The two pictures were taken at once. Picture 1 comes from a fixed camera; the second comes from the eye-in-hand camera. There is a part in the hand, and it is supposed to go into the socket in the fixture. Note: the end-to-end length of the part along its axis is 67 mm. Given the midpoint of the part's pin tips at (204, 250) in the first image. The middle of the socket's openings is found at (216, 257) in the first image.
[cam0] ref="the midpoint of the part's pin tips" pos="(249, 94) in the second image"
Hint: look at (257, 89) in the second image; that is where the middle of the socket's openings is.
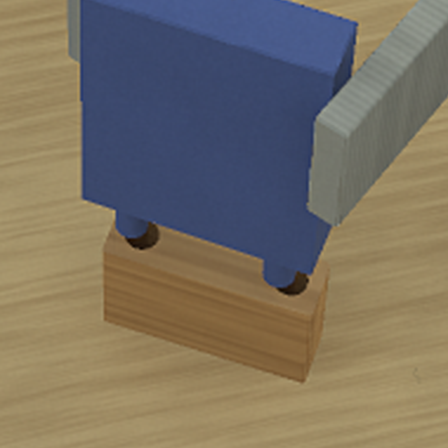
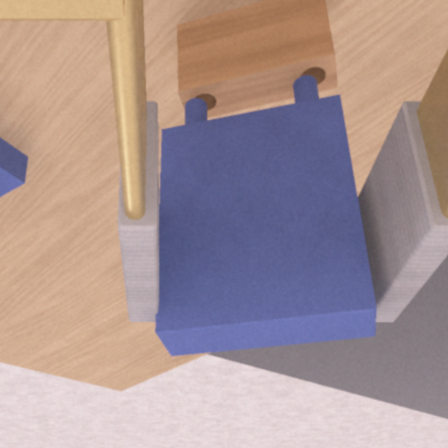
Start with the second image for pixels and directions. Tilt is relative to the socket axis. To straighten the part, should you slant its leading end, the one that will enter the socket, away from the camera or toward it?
toward

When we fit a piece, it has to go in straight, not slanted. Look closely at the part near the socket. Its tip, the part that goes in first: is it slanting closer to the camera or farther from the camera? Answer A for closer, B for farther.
B

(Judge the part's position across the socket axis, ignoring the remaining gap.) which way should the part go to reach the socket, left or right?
right

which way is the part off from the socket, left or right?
left

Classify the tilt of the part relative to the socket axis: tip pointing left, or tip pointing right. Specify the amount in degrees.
1° right

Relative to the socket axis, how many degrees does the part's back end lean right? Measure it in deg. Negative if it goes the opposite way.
-1

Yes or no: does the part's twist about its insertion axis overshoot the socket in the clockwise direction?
Yes

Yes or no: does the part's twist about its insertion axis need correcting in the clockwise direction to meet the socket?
No

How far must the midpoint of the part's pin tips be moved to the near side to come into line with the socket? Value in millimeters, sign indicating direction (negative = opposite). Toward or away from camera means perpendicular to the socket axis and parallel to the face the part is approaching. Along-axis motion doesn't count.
0.2

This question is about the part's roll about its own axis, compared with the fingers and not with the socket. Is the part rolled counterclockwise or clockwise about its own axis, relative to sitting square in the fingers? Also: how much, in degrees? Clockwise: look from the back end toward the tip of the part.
16° counterclockwise
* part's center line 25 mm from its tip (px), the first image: (209, 166)
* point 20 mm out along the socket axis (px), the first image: (219, 196)
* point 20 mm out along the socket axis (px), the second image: (263, 152)
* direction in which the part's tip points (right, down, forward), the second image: [0.02, -0.87, 0.49]
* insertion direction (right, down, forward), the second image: [0.00, -0.89, 0.45]
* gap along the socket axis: 0.8 mm
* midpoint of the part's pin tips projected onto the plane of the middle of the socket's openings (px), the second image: (248, 91)
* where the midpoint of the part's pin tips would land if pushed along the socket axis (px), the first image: (204, 253)

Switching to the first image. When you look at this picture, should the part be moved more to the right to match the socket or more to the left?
right

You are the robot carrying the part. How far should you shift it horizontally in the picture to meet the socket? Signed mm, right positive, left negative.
+2.0 mm
